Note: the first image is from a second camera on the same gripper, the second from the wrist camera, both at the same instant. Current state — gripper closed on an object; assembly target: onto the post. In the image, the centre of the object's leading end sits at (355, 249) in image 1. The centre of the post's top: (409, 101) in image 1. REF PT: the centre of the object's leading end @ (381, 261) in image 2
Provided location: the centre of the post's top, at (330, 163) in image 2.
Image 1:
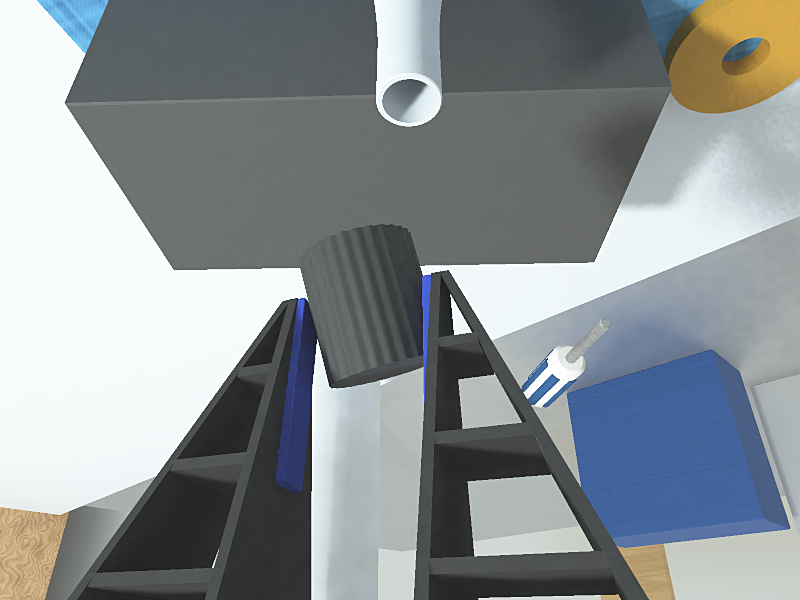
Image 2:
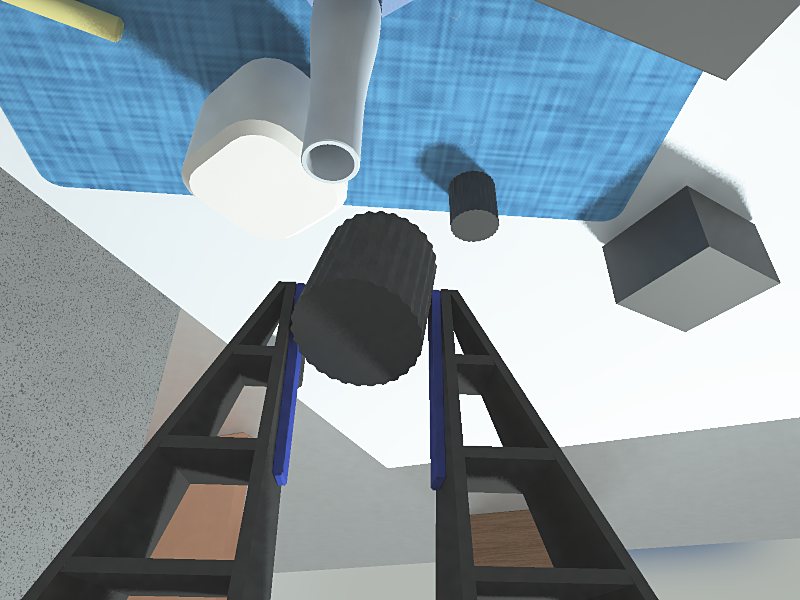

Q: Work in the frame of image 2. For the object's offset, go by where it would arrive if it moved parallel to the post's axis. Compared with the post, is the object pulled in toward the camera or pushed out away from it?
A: Pulled in

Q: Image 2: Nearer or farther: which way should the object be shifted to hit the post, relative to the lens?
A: Farther

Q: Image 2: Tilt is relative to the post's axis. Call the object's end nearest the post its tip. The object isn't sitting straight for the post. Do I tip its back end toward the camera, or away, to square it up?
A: Away

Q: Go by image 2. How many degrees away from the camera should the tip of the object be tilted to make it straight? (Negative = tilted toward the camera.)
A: -21°

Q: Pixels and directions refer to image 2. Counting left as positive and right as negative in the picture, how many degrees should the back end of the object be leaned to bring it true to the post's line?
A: -10°

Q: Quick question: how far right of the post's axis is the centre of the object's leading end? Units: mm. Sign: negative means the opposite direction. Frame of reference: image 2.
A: +11.2

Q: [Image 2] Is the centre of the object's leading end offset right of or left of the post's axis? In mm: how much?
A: right, 11.2 mm

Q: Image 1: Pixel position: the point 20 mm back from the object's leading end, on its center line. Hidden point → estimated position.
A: (385, 359)

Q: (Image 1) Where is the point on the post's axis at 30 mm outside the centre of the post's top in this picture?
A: (410, 228)

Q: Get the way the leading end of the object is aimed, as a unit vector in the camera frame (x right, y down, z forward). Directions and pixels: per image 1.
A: [-0.27, -0.94, 0.23]

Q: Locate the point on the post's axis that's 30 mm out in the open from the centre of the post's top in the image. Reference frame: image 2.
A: (317, 277)

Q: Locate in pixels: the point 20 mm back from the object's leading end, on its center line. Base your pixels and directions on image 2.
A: (358, 327)

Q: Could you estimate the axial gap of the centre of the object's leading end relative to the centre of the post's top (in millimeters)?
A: 28.8 mm

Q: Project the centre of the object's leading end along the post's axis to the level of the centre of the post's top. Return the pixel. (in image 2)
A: (385, 152)

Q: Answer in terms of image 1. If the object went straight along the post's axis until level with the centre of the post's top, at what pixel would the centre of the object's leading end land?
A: (361, 131)

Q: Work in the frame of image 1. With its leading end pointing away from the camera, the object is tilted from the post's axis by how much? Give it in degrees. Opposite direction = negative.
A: -17

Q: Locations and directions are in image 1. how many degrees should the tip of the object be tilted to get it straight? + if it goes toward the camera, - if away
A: -17°
